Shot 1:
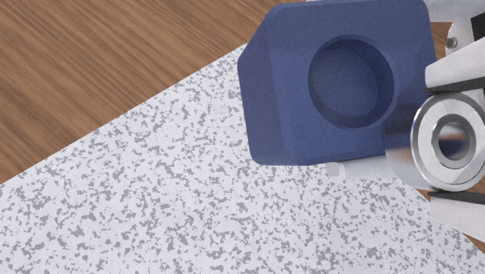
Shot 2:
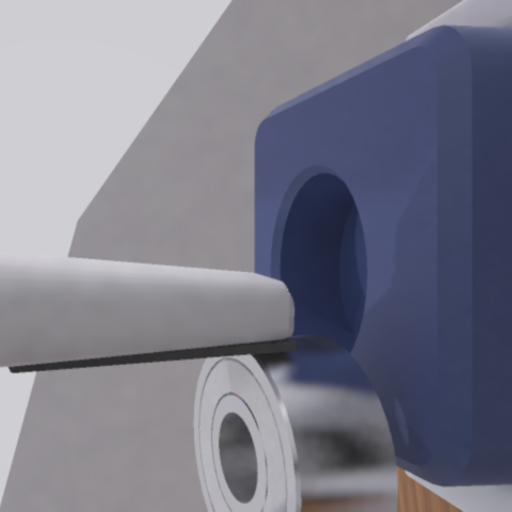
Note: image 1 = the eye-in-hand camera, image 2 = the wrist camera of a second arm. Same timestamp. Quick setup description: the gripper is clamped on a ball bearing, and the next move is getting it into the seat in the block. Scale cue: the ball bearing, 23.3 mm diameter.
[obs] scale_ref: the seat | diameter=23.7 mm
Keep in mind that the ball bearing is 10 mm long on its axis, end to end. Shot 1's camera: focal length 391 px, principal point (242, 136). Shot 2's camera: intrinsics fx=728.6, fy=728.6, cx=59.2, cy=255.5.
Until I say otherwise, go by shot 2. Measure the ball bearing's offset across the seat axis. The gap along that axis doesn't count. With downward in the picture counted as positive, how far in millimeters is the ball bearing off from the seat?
+20 mm
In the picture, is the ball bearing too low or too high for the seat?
It's too low in the picture.
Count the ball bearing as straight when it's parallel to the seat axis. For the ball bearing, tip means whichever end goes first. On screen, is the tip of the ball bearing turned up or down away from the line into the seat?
up
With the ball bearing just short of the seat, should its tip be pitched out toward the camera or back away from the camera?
Out toward the camera
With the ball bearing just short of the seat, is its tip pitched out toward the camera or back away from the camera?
Back away from the camera
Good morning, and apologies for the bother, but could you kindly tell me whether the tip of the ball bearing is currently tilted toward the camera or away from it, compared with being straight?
Away
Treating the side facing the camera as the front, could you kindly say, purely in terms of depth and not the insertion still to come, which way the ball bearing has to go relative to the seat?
Toward the back
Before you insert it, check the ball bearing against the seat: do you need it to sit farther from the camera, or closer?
Farther
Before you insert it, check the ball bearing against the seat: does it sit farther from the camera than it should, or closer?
Closer
